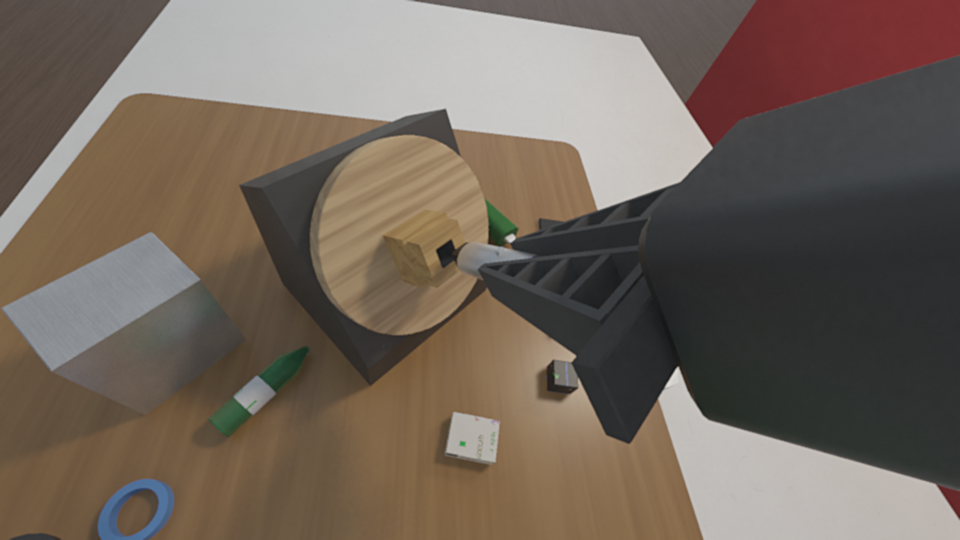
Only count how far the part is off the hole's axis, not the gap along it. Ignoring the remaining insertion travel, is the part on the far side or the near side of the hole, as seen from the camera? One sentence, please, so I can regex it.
It is on the far side.
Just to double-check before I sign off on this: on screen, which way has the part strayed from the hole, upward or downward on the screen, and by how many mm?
Upward, 0.7 mm
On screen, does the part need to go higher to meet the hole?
No
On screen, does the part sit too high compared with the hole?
Yes
